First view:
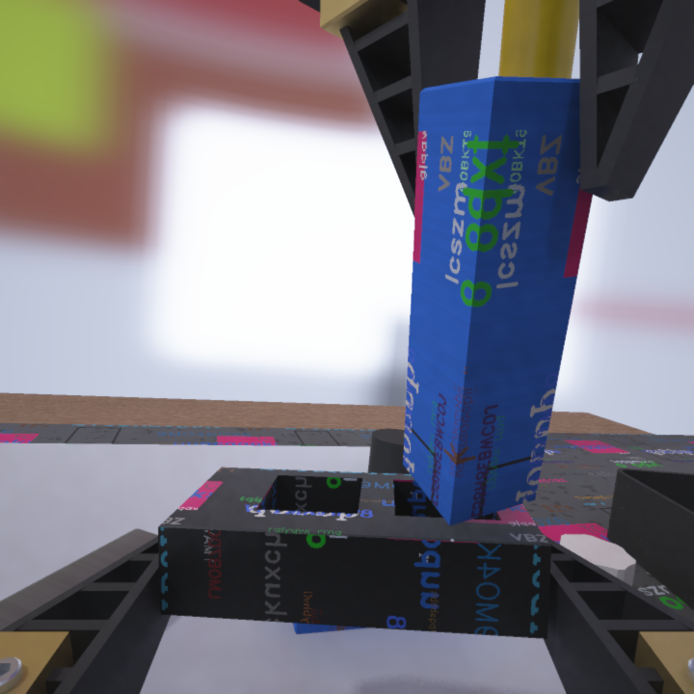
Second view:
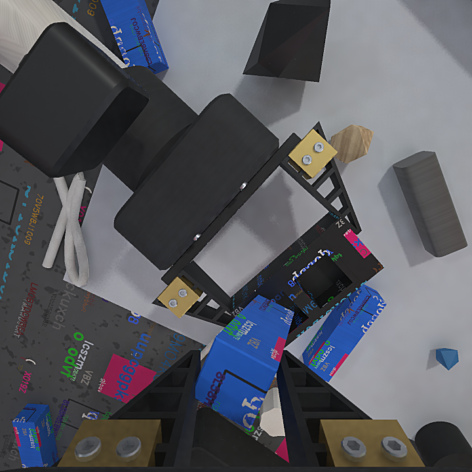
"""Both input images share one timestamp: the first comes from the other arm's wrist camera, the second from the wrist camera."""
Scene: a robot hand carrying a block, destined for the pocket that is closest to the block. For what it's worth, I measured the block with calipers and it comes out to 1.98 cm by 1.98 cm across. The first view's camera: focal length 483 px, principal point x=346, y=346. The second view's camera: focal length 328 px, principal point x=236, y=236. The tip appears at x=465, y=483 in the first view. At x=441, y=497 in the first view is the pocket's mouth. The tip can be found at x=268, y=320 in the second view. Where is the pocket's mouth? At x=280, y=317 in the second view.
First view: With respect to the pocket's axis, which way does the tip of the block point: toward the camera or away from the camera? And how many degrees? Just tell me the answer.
away, 20°

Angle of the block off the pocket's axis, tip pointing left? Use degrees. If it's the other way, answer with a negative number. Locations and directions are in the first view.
3

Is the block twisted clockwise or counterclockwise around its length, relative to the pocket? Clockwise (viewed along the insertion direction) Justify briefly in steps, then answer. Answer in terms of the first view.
Across its tip, its midline runs from x=426, y=494 to x=502, y=473
Matched to the pocket, that would run from x=421, y=481 to x=510, y=485
So it's rolled about 25° counterclockwise
Answer: counterclockwise

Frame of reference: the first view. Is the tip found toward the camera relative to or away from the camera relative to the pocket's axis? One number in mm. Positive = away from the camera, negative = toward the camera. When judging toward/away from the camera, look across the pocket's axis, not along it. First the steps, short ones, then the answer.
The first view: tip at x=465, y=483, pocket at x=441, y=497
The second view: tip at x=268, y=320, pocket at x=280, y=317
Let g be the gap along the axis, d the offset away from the first view's camera, and s the offset to the right in the first view
s ≈ 5.0 mm
In the first view it looks 3.4 mm out along the axis: 0.93 g + 0.36 d - 0.01 s = 3.4
In the second view it looks 0.1 mm out along the axis: 0.48 g + 0.83 d + 0.29 s = 0.1
Solving: g = 5.6 mm, d = -4.9 mm
Answer: -4.9

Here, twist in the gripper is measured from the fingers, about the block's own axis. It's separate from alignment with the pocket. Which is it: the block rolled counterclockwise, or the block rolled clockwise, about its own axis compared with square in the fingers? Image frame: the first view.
clockwise

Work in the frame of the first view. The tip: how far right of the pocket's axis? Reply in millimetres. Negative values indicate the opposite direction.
5.0

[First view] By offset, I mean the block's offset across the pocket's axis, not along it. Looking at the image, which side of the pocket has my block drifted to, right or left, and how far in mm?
Right, 5.0 mm

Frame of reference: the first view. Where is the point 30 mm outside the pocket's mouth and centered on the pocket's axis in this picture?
x=445, y=366

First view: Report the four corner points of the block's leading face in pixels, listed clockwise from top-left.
x=406, y=467, x=477, y=449, x=530, y=501, x=450, y=525

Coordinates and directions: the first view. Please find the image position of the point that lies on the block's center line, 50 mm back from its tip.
x=491, y=250

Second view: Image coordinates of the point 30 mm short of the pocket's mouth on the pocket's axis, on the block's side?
x=289, y=350

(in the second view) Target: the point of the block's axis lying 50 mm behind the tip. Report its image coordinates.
x=249, y=354

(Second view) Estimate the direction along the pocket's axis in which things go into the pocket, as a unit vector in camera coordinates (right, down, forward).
[0.00, -0.24, 0.97]

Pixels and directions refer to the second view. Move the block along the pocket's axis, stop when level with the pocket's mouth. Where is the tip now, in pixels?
x=267, y=315

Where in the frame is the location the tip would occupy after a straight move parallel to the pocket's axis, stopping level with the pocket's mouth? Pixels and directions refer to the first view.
x=464, y=508
